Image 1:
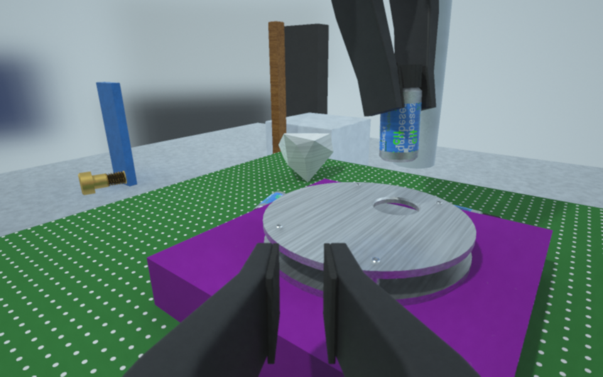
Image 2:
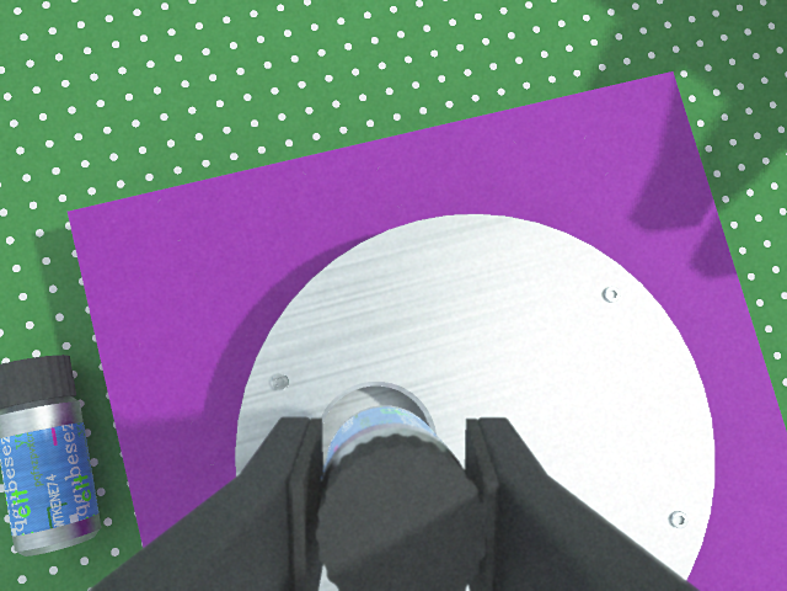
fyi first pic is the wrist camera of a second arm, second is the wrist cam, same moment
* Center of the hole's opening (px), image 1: (396, 205)
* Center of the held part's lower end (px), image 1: (398, 159)
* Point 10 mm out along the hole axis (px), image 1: (397, 190)
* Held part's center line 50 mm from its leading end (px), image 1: (401, 72)
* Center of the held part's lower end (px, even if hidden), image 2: (383, 460)
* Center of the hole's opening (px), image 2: (376, 442)
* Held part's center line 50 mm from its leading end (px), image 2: (400, 525)
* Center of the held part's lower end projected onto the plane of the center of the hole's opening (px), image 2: (376, 448)
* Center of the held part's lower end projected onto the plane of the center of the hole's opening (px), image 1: (394, 204)

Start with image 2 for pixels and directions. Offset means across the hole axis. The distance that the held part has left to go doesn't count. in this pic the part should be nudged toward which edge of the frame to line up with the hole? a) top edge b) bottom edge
a

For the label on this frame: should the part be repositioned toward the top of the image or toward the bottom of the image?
Top

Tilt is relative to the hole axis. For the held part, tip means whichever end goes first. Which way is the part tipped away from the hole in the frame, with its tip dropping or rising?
rising

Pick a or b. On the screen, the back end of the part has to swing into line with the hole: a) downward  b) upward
b

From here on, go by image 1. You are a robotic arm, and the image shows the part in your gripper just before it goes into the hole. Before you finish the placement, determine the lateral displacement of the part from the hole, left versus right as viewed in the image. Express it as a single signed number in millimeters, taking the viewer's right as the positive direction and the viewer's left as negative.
-1 mm

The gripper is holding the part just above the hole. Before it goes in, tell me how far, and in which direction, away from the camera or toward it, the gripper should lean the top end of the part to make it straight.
2.9 degrees, toward the camera

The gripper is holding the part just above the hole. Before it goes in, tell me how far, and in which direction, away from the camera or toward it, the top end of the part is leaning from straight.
2.9 degrees, away from the camera
